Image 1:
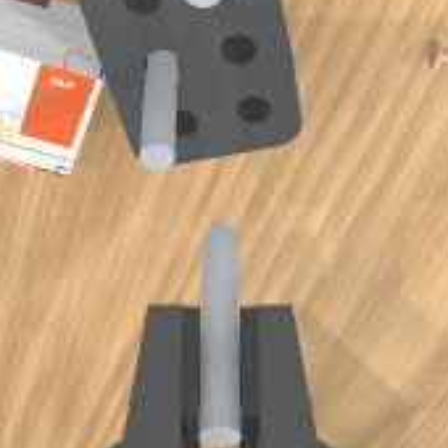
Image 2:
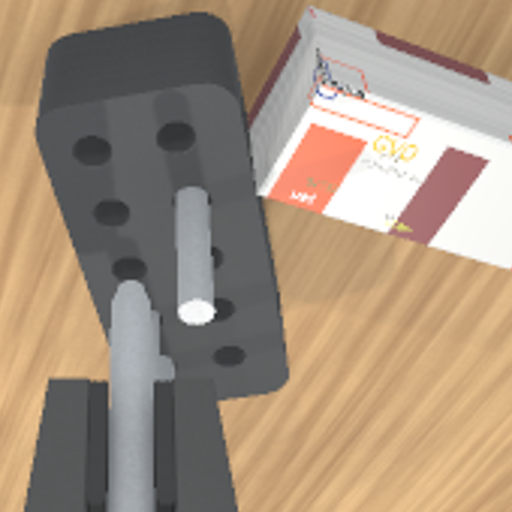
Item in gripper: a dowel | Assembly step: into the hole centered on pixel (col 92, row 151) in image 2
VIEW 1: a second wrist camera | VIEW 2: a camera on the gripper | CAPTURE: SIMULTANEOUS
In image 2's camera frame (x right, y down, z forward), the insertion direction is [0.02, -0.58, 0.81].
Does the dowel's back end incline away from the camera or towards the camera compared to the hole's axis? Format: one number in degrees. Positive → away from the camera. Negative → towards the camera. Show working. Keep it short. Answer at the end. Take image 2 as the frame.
If it were straight, the dowel would be seen about 46° from end-on
It's seen about 46° from end-on
Its back end leans 46 - 46 = 0°
Answer: 0

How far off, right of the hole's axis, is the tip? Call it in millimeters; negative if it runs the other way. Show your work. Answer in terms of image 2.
Tip at (131, 289), hole at (92, 151)
Gap along the axis ≈ 30.9 mm
Pushed straight in, it lands at (134, 152)
Its miss has a component of 41.8 px right
Scale that way ≈ 6.09 px/mm
Offset = 41.8 / 6.09 = 6.9 mm
Answer: 6.9

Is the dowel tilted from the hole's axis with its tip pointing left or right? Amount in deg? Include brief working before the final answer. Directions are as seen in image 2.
Tip at (131, 289)
30 mm back along its center line: (131, 464)
If it were straight, that would be at (126, 465)
The difference has a component of 4.2 px right
At about 8.26 px/mm, that's 4.2 / 8.26 = 0.5 mm
Its back end leans asin(0.5 / 30) = 1° that way, so its tip points left
Answer: 1 degree left
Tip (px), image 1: (220, 228)
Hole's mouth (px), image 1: (253, 110)
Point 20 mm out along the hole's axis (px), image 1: (259, 182)
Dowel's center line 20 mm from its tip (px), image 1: (220, 325)
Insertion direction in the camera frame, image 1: [-0.02, -0.57, 0.82]
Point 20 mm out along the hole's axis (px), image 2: (86, 235)
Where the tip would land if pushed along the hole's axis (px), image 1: (217, 110)
